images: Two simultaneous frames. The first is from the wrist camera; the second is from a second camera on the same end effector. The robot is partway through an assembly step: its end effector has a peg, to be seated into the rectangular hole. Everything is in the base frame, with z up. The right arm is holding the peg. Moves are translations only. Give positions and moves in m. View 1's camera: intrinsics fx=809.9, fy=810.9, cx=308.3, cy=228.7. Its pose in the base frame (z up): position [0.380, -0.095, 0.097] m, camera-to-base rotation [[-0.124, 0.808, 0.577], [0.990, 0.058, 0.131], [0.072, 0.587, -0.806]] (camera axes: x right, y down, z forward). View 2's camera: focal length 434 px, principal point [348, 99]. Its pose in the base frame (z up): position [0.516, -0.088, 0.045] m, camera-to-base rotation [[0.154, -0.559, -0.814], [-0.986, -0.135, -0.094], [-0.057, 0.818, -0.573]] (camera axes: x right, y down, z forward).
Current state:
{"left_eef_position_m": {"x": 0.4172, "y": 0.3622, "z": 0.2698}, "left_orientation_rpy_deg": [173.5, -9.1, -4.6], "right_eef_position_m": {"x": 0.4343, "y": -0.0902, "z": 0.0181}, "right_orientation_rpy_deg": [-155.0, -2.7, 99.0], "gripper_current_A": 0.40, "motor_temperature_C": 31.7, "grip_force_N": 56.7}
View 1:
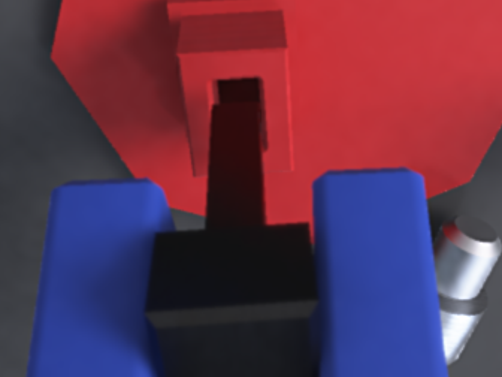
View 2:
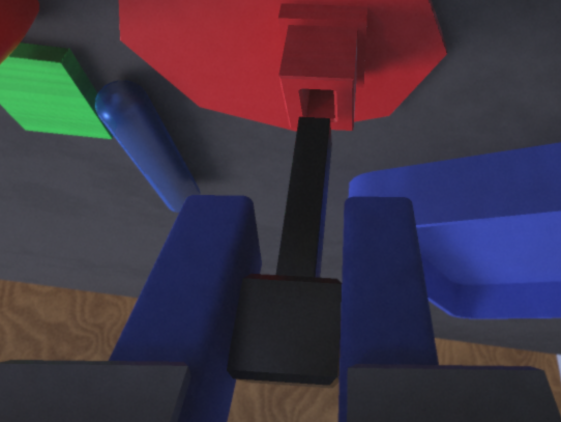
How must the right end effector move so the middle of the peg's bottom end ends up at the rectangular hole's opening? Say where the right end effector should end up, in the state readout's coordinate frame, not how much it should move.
{"x": 0.4343, "y": -0.0902, "z": 0.0116}
